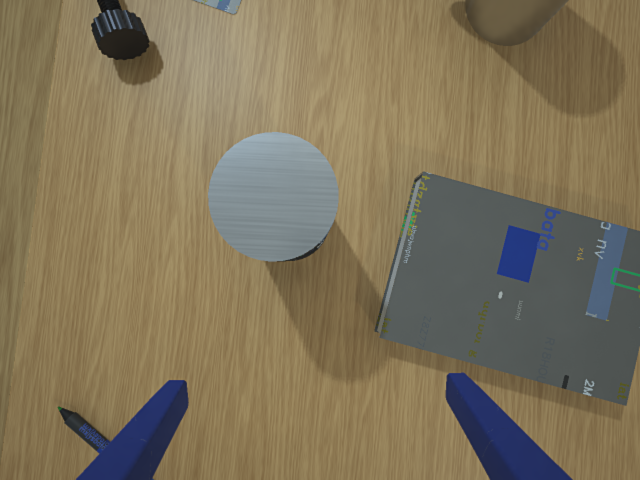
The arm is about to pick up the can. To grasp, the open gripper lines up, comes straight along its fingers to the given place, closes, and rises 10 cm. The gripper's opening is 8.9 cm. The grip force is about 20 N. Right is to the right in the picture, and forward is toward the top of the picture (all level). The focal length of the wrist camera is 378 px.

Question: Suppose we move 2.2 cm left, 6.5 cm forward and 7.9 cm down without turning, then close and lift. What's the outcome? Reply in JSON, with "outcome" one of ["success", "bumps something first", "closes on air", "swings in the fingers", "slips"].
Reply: {"outcome": "success"}

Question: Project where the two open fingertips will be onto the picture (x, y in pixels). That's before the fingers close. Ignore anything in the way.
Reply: (198, 225) and (356, 222)

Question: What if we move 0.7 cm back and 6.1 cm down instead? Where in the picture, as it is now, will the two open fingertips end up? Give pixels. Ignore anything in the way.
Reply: (228, 365) and (404, 360)

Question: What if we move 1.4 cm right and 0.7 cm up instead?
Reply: (223, 399) and (495, 392)

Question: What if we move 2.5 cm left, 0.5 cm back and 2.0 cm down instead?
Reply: (142, 387) and (367, 381)

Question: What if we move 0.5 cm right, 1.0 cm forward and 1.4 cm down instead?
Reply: (214, 351) and (446, 346)

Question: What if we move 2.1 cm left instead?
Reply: (127, 393) and (386, 386)

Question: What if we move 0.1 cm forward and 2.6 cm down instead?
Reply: (209, 368) and (424, 362)

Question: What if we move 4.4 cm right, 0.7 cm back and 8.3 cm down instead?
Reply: (315, 353) and (473, 349)
